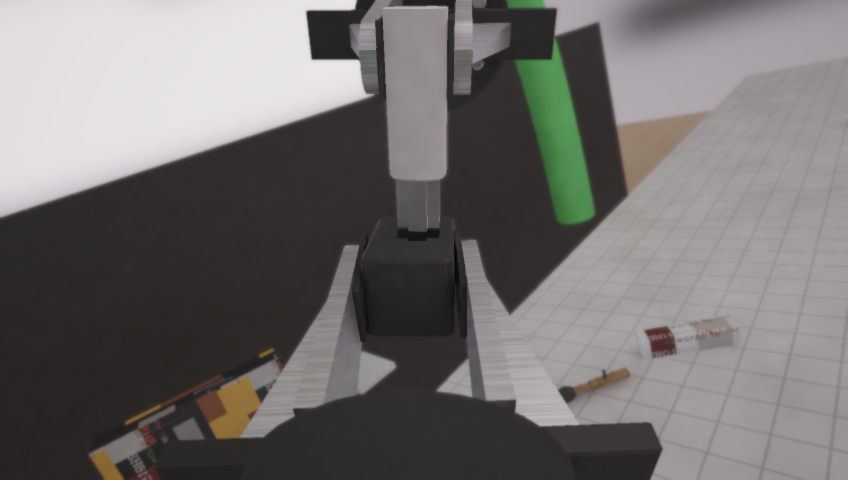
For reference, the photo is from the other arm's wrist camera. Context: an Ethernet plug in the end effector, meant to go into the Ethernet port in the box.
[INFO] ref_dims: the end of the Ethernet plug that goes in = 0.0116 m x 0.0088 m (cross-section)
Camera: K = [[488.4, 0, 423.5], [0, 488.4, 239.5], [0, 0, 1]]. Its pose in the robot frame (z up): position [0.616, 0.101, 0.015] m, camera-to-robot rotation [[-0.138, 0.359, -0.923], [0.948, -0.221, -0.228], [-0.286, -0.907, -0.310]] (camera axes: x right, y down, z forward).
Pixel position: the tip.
(419, 223)

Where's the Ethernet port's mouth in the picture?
(418, 233)

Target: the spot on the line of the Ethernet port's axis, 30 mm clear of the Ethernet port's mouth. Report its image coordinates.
(414, 124)

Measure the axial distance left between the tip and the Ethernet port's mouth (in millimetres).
2.1 mm

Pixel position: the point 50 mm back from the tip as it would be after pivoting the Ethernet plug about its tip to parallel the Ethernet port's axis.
(412, 32)

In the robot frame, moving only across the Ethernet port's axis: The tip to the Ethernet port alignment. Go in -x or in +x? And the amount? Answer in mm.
+x, 2.8 mm

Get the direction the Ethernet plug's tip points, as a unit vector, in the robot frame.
[-0.12, -0.29, -0.95]

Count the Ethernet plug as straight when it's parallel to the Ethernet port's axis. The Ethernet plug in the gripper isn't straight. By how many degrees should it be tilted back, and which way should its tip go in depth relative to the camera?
7°, tip toward the camera

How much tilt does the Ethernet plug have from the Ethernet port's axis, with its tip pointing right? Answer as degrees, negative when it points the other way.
-1

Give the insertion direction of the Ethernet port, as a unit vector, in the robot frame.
[0.00, -0.26, -0.97]

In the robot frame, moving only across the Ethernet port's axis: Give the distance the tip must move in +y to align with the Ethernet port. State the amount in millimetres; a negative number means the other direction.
+0.1

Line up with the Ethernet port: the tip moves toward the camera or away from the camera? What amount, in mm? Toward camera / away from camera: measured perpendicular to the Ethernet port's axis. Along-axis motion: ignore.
toward, 2.8 mm

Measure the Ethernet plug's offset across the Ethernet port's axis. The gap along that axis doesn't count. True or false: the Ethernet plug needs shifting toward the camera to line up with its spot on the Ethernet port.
True

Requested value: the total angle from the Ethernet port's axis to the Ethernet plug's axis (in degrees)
7 degrees
